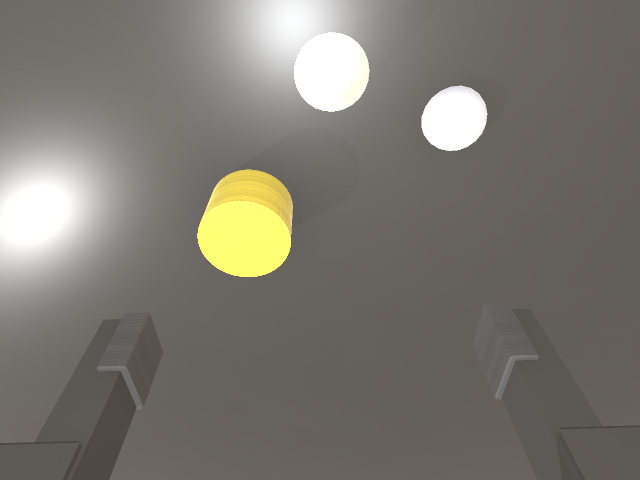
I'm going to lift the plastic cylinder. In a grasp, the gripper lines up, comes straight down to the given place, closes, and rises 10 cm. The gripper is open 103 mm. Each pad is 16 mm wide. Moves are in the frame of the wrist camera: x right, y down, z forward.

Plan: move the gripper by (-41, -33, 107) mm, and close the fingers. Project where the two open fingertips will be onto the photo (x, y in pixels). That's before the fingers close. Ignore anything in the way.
(159, 235) and (337, 231)

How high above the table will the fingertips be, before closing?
31 mm

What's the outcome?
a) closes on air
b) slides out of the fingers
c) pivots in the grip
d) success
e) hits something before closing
d
